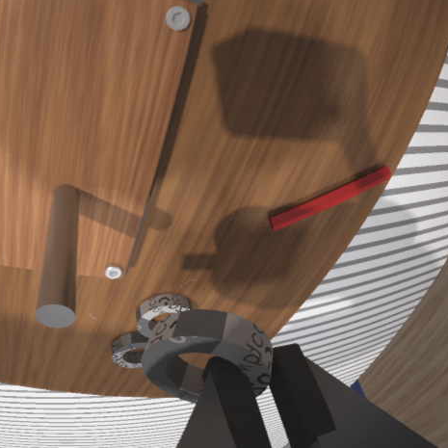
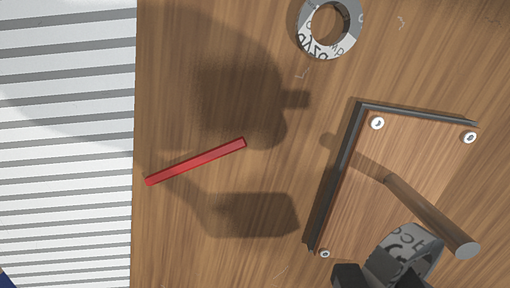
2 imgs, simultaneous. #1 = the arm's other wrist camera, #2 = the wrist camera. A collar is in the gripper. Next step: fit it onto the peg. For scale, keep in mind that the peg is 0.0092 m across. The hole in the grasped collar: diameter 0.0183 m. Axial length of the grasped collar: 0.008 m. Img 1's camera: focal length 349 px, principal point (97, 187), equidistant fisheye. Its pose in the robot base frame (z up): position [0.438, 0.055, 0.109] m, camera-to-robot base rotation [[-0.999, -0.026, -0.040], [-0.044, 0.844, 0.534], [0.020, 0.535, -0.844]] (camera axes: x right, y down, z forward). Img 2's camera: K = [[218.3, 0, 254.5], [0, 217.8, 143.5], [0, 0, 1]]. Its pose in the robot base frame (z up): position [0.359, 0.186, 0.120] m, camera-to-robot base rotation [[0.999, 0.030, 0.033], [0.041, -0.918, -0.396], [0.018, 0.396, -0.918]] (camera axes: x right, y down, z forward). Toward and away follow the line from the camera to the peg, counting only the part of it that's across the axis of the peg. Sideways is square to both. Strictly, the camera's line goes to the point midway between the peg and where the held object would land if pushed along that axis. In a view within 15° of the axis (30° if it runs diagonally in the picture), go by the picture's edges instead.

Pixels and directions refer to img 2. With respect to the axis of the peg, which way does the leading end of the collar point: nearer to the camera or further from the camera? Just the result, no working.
Nearer
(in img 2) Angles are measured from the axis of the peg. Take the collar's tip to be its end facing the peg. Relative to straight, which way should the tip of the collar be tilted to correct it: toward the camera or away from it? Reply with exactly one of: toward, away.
away
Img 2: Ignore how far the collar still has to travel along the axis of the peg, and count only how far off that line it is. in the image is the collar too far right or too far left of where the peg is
too far left
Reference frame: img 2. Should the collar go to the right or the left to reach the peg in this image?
The right
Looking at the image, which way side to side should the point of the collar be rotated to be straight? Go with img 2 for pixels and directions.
Right
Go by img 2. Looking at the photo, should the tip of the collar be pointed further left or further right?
It should be pointed further right.
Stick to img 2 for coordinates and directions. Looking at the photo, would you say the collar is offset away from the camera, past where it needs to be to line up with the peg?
No
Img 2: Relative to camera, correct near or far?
Far
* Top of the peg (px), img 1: (55, 316)
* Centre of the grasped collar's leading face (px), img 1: (210, 349)
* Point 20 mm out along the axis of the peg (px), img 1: (49, 396)
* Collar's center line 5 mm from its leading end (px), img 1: (206, 366)
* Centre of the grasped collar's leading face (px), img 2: (389, 258)
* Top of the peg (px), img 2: (467, 251)
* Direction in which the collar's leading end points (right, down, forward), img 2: [-0.43, -0.37, 0.82]
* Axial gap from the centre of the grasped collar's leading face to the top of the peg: 7.3 mm
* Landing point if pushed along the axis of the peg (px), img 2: (377, 240)
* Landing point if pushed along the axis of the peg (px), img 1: (204, 325)
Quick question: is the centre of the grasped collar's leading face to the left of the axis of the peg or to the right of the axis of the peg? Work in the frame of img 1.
Right
